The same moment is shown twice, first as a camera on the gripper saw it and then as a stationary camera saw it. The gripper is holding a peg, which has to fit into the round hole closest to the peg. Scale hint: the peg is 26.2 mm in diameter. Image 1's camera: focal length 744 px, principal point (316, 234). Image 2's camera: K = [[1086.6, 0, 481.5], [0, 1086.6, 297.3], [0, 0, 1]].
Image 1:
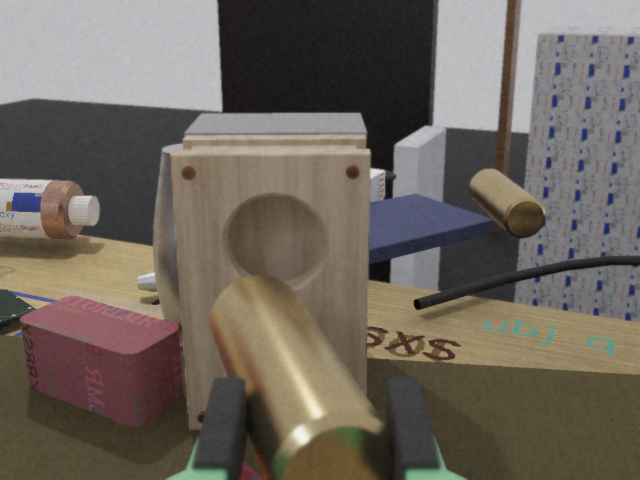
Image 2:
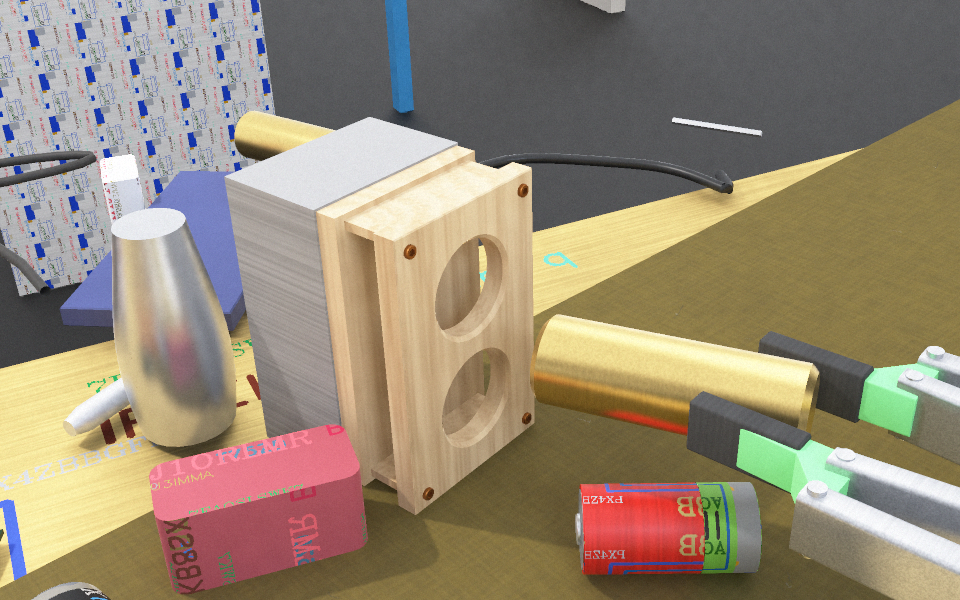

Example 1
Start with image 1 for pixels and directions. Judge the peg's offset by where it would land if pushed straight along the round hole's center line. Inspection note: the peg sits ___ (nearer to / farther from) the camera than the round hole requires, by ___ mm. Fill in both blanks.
Farther from, 11.2 mm

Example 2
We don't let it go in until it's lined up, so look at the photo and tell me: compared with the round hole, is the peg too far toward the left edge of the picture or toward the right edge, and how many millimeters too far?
Toward the left edge, 2.4 mm

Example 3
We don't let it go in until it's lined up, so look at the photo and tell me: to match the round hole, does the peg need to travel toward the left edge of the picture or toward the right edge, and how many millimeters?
Toward the right edge, 2.4 mm

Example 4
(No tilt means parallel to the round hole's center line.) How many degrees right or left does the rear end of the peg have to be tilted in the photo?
16° left.

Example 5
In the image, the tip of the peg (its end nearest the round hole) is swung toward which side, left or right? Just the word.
left
